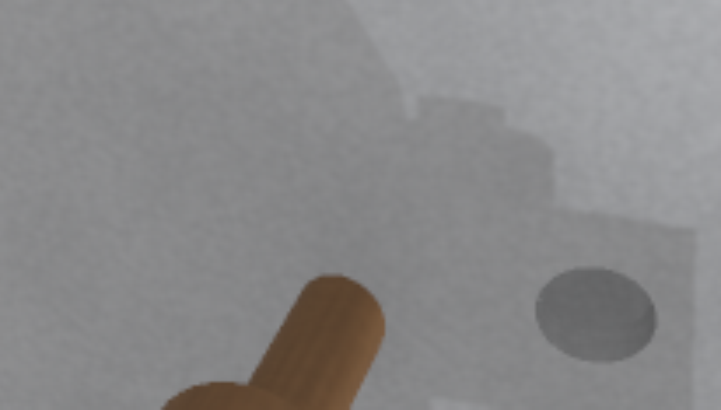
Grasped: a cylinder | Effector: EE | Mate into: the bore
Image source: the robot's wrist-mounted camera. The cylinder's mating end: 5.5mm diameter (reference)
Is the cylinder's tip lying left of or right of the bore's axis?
Left
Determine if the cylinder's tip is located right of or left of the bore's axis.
Left
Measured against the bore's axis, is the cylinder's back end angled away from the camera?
No
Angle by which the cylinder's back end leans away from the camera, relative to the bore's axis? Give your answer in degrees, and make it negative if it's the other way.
-10
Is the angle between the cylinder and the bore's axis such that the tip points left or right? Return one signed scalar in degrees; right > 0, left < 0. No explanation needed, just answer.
11
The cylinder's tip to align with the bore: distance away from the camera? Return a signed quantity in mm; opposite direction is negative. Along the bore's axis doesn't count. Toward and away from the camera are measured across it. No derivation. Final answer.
0.6
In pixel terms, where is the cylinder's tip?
(341,317)
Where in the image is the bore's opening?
(595,315)
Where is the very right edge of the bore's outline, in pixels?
(656,323)
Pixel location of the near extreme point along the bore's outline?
(599,267)
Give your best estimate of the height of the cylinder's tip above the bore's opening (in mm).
3.4
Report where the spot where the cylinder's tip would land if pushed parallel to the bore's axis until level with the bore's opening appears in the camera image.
(346,277)
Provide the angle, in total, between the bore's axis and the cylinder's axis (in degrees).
15
